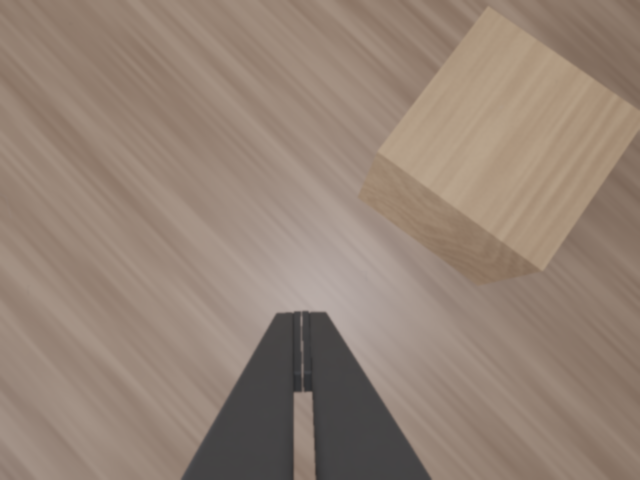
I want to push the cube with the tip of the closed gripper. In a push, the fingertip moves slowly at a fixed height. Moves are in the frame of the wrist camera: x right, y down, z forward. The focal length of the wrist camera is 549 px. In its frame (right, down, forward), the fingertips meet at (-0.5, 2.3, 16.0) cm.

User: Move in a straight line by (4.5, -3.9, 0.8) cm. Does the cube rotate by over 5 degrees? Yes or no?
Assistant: No

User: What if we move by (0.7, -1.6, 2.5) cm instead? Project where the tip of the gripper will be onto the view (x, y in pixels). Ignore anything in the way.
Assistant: (326, 260)

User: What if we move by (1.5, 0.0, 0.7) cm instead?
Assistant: (350, 315)
